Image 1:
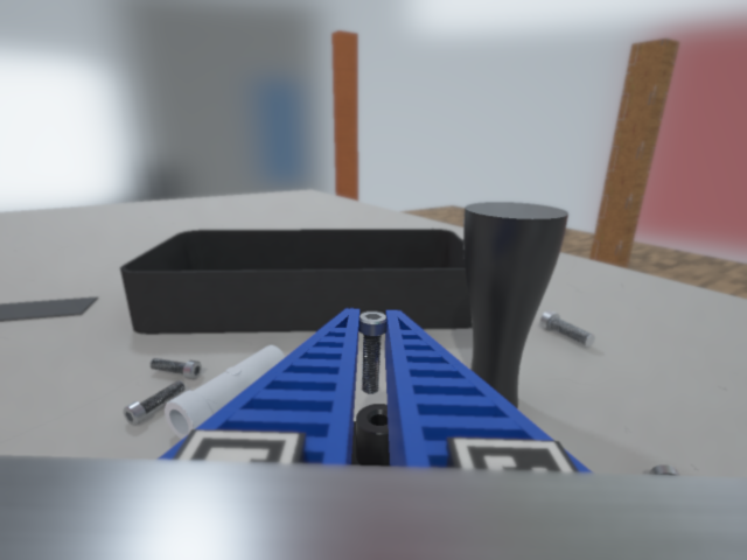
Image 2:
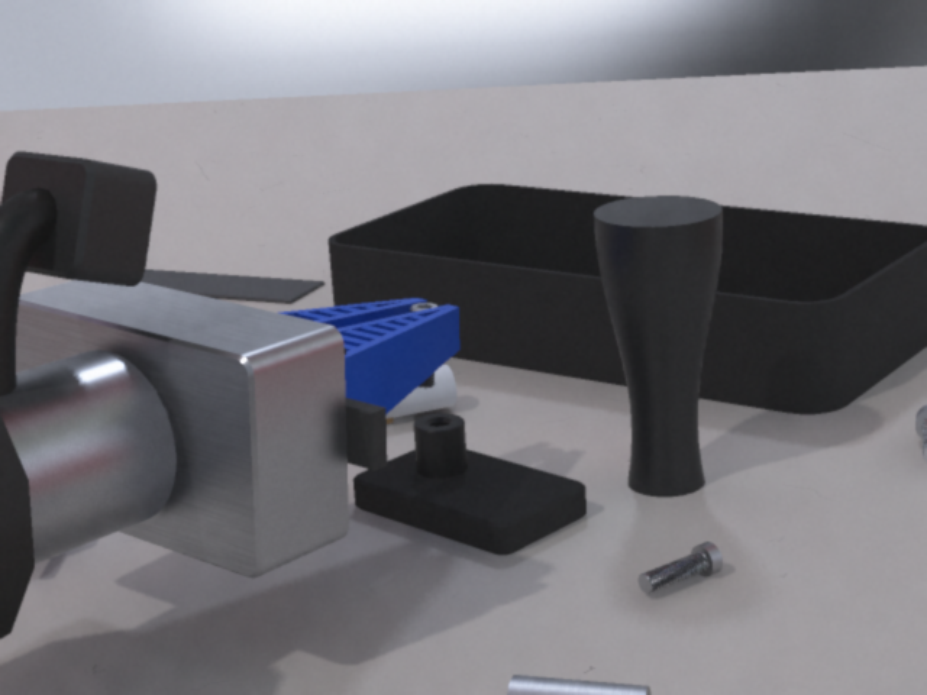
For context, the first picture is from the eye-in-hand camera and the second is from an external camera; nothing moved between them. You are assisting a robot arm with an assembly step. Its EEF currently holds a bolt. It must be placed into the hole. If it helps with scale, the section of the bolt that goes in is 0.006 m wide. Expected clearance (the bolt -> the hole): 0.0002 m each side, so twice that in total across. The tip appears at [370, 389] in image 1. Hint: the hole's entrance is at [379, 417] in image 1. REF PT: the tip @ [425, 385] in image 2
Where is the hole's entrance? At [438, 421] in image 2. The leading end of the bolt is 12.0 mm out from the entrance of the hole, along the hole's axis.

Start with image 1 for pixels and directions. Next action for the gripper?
Swing the bolt's rear end 3 degrees nearer to the camera, pivoting on its tip. Shift the bolt 3.3 mm to the right and 1.2 mm further from the camera. Then guide it straight in.
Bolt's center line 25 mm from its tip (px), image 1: [372, 319]
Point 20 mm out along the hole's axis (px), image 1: [380, 366]
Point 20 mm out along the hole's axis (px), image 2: [434, 362]
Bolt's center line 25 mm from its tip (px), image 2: [424, 309]
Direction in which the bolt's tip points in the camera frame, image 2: [0.01, 0.96, 0.29]
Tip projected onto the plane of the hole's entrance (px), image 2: [428, 421]
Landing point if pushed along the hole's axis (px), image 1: [369, 419]

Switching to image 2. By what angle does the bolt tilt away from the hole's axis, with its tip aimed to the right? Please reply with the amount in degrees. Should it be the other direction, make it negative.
-3

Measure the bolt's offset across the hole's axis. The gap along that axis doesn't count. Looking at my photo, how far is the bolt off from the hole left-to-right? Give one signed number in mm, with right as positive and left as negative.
-3.3 mm

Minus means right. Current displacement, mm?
3.3 mm
